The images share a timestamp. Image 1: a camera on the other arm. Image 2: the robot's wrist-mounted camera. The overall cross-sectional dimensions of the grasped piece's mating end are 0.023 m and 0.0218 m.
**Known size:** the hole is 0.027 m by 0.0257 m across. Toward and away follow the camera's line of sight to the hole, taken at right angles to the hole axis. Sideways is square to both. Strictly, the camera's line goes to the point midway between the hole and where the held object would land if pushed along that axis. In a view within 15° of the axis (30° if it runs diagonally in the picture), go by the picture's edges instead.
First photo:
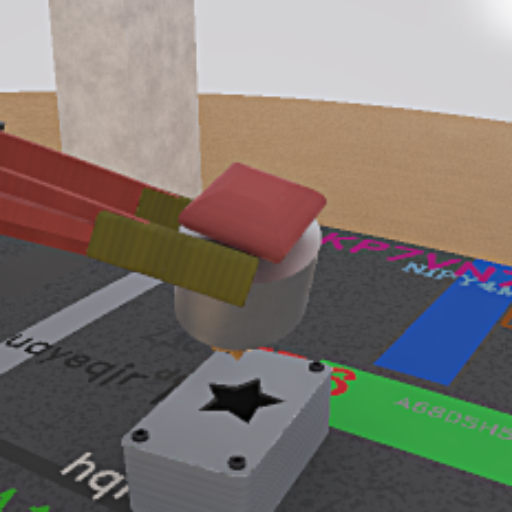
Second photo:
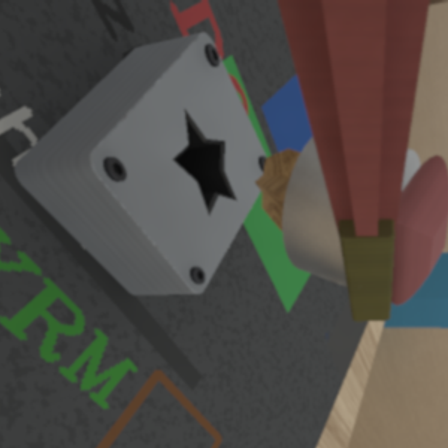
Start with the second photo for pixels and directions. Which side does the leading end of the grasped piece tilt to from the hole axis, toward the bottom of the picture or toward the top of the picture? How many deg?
Up, 19°
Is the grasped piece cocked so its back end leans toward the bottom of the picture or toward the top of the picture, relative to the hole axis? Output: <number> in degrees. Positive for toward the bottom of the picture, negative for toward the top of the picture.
19
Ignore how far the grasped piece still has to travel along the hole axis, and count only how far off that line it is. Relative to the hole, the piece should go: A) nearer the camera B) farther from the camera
B
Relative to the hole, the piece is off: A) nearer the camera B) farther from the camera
A
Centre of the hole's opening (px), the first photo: (239, 398)
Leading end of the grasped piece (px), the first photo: (234, 344)
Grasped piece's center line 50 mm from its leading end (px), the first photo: (253, 218)
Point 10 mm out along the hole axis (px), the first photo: (239, 374)
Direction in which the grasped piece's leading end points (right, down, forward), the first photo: [-0.10, 0.63, 0.77]
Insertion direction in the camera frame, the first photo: [0.03, 0.84, 0.54]
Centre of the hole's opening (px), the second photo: (207, 166)
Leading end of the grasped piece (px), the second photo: (268, 184)
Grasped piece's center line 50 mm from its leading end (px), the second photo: (406, 231)
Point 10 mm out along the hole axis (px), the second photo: (231, 163)
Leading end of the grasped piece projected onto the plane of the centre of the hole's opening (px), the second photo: (202, 191)
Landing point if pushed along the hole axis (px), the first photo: (236, 413)
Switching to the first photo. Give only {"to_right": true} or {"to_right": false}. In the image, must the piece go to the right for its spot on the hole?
{"to_right": true}
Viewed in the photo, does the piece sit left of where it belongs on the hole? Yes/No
Yes
